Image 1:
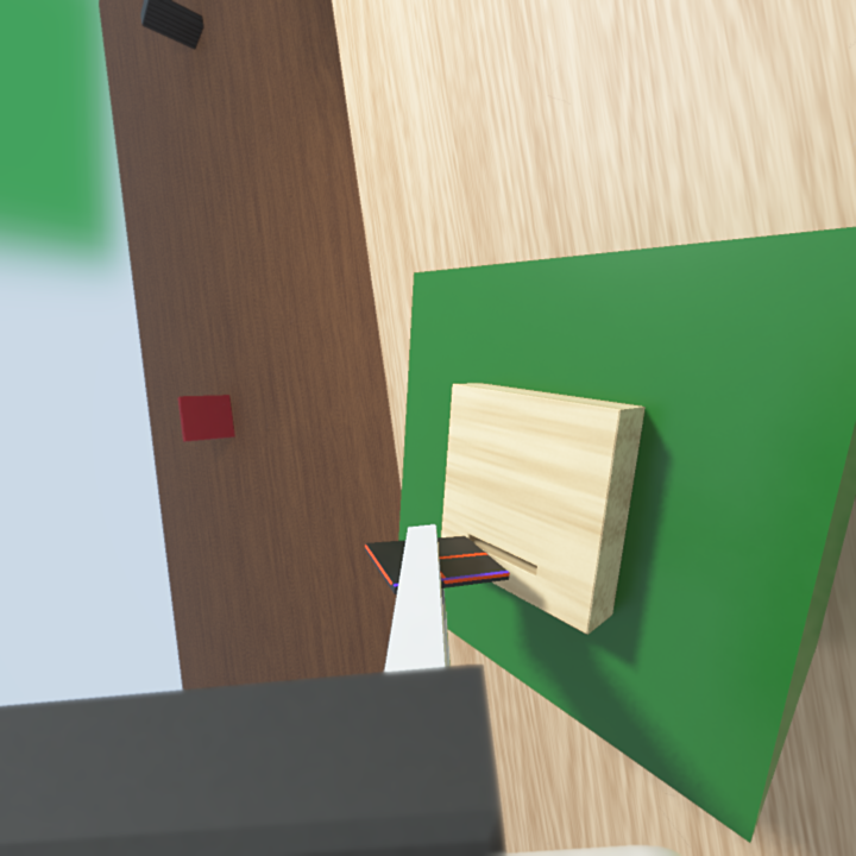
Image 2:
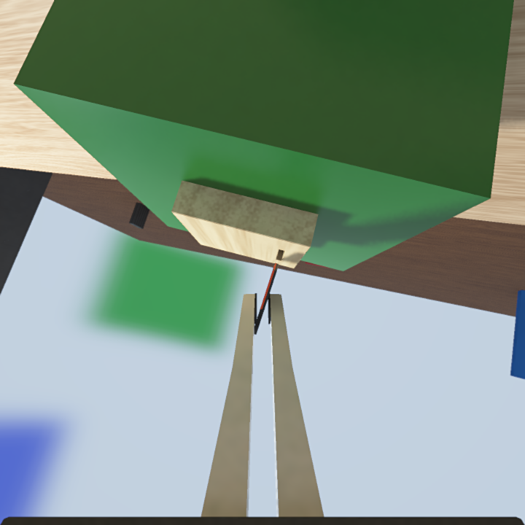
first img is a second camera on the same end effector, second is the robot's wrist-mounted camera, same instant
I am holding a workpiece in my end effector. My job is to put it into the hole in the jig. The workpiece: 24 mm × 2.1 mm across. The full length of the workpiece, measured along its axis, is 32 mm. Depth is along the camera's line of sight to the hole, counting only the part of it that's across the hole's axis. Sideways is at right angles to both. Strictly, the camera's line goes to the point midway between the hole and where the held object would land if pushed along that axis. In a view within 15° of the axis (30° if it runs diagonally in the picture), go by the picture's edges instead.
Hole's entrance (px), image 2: [280, 255]
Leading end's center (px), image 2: [275, 266]
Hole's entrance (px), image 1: [499, 553]

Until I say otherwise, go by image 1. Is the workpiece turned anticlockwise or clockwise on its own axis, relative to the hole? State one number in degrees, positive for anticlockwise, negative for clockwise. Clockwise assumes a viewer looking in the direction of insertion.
0
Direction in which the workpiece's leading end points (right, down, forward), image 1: [0.91, 0.04, 0.42]
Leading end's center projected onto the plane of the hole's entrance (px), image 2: [278, 255]
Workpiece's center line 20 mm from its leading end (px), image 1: [421, 562]

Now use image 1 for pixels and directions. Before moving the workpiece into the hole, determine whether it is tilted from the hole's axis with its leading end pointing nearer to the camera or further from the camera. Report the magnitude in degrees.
13° nearer

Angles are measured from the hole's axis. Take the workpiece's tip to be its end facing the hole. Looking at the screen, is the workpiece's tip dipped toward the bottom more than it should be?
Yes

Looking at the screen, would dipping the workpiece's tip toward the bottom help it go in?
No

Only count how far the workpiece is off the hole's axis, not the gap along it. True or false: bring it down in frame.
True

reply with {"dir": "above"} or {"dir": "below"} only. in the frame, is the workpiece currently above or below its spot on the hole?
{"dir": "above"}
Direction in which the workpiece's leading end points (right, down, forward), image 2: [0.30, -0.94, -0.15]
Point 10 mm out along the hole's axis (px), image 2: [275, 275]
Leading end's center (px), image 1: [485, 555]
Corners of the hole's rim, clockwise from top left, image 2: [279, 249], [285, 251], [281, 261], [276, 259]
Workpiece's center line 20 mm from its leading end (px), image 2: [263, 303]
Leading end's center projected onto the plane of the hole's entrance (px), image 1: [498, 550]
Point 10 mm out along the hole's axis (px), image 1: [477, 563]
